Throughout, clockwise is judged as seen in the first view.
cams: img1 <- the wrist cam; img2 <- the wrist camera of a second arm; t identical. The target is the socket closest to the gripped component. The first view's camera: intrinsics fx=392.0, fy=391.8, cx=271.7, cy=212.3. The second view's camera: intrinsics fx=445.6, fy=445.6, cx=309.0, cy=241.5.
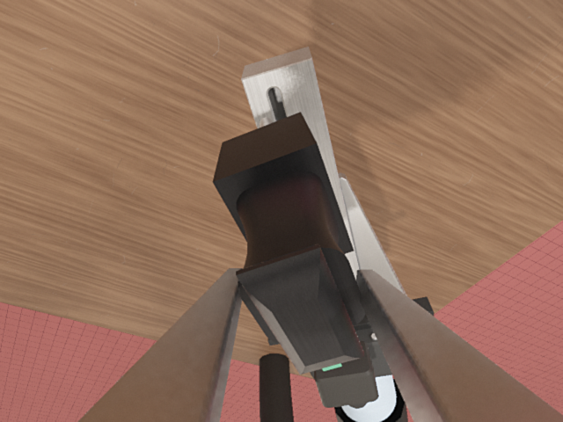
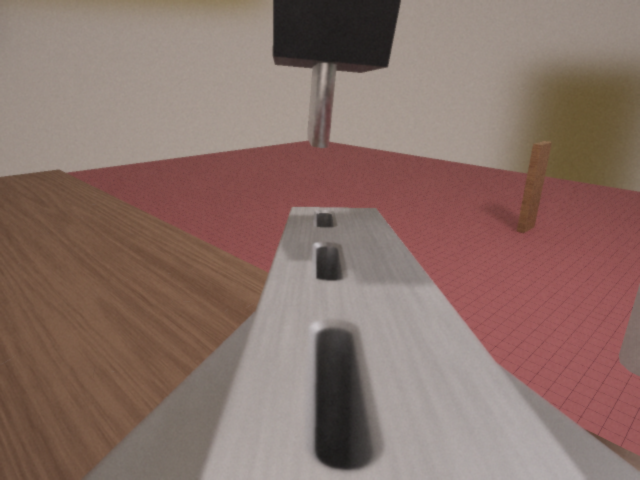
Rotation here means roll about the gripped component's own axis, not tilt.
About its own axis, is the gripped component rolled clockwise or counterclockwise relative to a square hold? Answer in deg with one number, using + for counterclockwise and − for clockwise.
21
